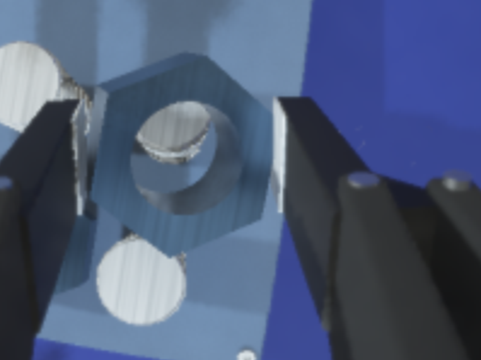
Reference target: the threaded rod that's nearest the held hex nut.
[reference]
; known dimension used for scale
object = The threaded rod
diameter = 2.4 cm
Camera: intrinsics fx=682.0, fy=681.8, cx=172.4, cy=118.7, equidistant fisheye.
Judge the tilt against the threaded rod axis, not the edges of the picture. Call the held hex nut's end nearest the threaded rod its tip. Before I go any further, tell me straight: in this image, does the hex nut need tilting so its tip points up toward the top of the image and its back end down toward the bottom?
No

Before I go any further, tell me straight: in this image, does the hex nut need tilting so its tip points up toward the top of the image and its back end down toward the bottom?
No

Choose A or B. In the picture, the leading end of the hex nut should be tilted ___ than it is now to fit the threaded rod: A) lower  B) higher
A

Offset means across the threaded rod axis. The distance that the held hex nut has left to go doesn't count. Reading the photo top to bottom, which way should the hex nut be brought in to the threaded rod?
Toward the top

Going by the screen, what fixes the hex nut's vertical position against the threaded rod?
Bring it higher

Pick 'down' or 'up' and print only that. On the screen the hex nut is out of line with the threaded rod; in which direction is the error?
down

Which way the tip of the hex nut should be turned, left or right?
It should be turned to the right.
